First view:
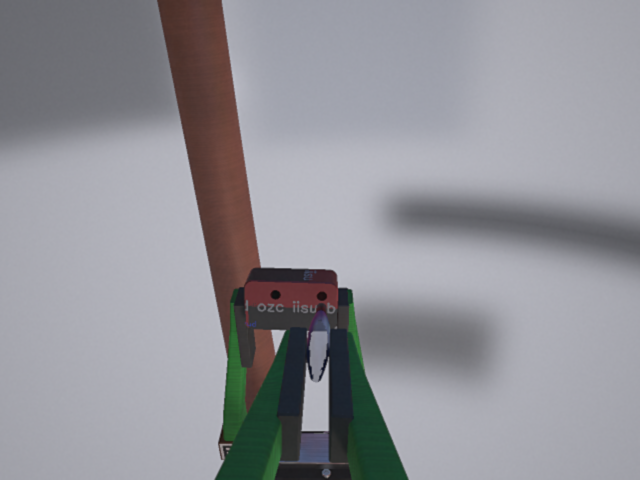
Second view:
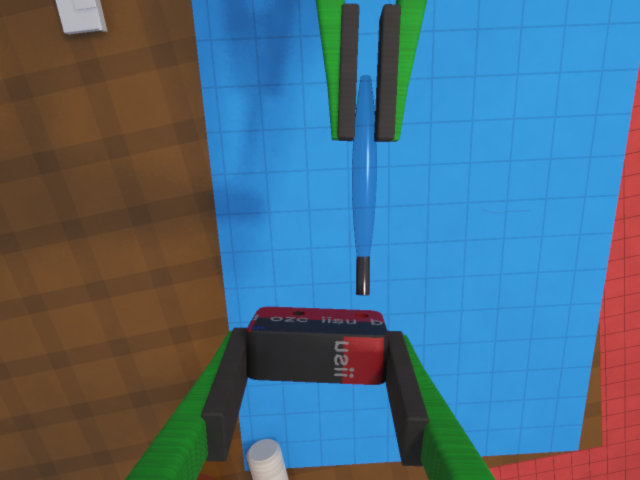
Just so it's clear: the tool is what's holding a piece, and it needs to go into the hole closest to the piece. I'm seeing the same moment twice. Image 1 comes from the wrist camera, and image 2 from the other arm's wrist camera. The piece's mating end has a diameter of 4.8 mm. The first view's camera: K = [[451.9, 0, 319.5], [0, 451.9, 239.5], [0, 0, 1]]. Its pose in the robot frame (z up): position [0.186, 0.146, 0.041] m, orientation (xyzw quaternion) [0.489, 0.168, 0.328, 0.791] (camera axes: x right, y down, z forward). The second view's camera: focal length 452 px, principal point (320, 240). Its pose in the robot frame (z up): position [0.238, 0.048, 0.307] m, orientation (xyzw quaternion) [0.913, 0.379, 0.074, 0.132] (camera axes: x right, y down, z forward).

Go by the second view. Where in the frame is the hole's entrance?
(361, 315)
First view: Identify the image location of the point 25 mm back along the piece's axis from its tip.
(320, 323)
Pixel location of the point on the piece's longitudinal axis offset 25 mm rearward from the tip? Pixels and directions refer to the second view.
(363, 222)
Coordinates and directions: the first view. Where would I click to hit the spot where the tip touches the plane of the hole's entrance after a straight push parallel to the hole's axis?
(321, 299)
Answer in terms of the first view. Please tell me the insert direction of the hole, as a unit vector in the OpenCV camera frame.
[0.02, -0.33, 0.94]
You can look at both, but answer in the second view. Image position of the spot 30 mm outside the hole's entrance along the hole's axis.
(365, 230)
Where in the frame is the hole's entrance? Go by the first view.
(321, 296)
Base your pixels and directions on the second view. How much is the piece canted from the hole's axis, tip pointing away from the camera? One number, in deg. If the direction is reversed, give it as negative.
-13
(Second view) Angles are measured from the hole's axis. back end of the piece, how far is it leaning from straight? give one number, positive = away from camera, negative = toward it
+13°
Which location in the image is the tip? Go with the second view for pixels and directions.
(362, 295)
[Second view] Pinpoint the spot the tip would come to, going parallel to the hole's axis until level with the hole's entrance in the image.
(361, 317)
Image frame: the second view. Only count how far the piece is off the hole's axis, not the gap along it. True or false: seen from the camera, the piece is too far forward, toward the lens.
True
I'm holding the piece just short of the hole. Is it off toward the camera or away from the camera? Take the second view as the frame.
It's off toward the camera.
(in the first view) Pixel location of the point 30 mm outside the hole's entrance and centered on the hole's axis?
(320, 328)
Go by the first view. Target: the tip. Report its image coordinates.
(321, 307)
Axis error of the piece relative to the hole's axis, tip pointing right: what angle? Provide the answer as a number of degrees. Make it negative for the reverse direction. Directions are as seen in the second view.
2
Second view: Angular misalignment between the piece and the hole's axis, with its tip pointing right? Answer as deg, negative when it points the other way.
2
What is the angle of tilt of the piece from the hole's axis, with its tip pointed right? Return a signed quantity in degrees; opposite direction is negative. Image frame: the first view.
1
